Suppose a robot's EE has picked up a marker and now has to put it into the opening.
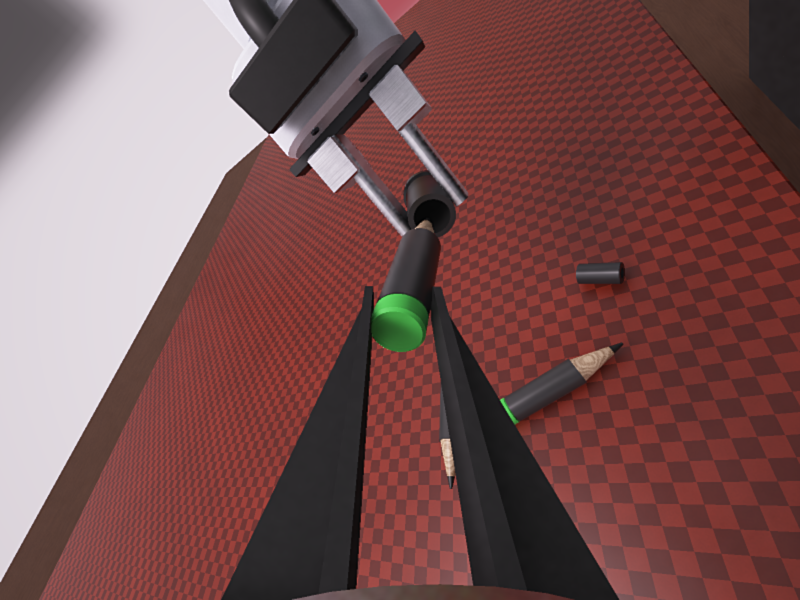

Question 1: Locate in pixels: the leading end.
[427, 219]
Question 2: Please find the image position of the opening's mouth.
[432, 217]
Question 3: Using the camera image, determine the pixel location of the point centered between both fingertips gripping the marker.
[402, 295]
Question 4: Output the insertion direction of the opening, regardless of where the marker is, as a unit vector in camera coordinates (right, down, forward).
[0.01, -0.59, 0.81]
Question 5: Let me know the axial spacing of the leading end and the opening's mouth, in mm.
5 mm
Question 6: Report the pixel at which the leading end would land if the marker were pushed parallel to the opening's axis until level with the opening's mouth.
[427, 215]
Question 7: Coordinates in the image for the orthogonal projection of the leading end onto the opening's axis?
[432, 220]
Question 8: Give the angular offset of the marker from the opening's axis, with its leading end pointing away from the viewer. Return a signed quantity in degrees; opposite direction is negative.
3
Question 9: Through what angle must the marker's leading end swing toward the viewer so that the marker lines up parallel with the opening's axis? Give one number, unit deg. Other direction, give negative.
3
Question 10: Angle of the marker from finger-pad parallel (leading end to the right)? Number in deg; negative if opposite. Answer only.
11
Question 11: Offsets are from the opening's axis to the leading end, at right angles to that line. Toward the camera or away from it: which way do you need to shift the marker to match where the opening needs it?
Away
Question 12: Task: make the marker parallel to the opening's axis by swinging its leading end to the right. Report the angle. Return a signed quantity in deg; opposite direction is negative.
-10
